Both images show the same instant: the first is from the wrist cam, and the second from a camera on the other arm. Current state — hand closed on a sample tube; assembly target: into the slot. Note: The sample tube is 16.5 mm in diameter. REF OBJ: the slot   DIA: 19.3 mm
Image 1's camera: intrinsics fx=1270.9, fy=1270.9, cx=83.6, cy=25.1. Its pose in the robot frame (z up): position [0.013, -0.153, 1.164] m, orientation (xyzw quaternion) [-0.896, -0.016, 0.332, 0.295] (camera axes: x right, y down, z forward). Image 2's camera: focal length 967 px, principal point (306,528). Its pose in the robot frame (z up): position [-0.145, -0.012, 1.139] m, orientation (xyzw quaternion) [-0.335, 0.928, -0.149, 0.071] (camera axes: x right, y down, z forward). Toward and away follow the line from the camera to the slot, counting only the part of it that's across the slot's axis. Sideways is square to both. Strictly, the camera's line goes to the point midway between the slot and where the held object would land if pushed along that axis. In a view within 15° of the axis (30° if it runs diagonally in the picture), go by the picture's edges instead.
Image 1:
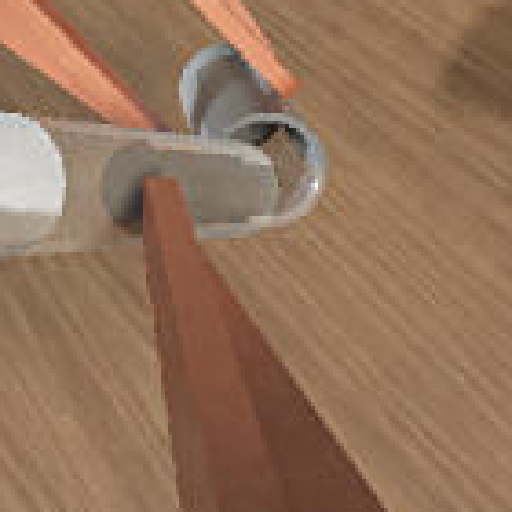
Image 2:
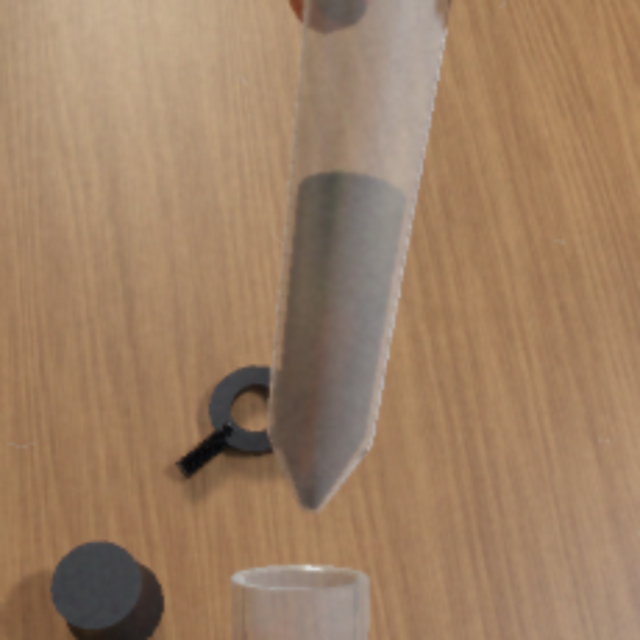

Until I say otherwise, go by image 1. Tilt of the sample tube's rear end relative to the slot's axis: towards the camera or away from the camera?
Towards

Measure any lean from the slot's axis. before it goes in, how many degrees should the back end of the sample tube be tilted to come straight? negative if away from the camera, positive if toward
-31°

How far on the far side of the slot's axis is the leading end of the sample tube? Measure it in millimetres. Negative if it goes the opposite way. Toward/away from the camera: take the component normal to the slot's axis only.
-2.3

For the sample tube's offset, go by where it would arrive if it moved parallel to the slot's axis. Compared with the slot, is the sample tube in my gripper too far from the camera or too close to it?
It's too close to the camera.

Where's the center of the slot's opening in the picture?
(266,170)

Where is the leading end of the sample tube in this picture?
(259,189)

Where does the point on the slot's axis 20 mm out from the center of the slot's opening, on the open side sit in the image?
(285,210)

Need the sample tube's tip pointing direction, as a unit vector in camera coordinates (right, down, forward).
[0.44, 0.12, 0.89]

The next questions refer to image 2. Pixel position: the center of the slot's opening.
(300,577)

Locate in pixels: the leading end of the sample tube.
(309,505)

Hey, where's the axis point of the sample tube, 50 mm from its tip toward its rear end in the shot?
(349,213)

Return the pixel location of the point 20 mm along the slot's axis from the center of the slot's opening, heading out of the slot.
(299,458)

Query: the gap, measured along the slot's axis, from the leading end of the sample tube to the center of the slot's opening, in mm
12.5 mm

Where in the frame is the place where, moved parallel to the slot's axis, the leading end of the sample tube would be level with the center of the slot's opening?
(309,580)

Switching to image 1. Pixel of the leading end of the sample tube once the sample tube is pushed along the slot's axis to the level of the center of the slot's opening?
(249,165)

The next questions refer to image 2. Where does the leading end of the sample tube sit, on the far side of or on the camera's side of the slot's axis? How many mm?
Camera's side, 3.1 mm
